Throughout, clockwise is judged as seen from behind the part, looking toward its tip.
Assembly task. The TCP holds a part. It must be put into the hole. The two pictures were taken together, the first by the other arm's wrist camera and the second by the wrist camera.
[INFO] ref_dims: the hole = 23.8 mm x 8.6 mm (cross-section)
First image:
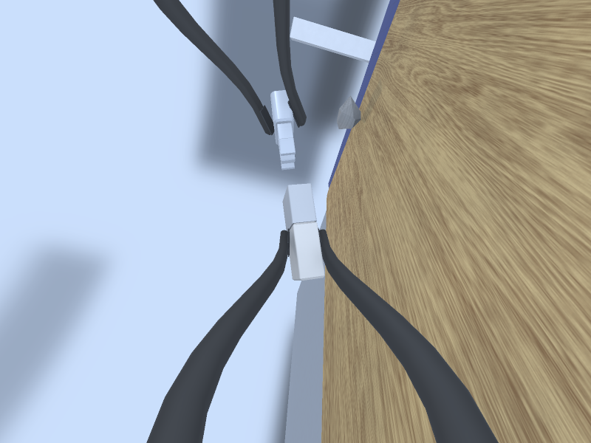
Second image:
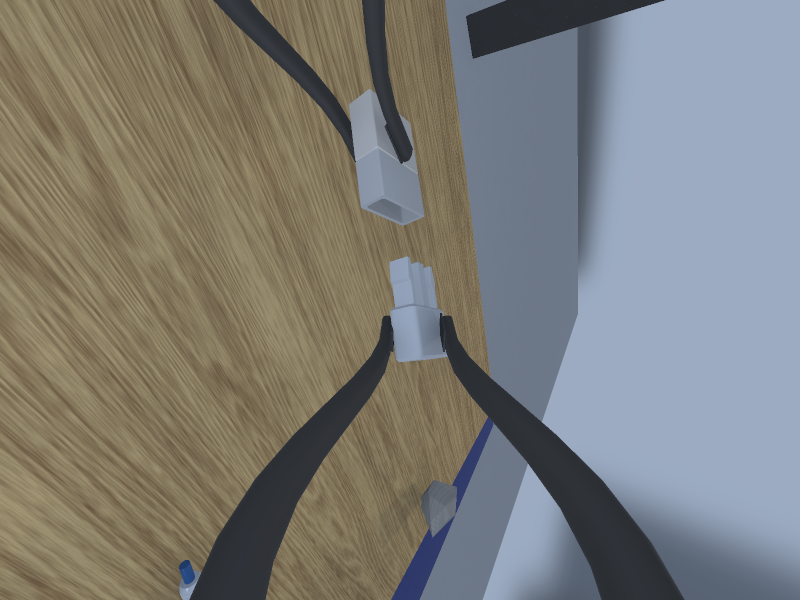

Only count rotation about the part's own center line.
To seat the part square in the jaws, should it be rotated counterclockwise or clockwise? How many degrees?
Clockwise, 29.2 degrees
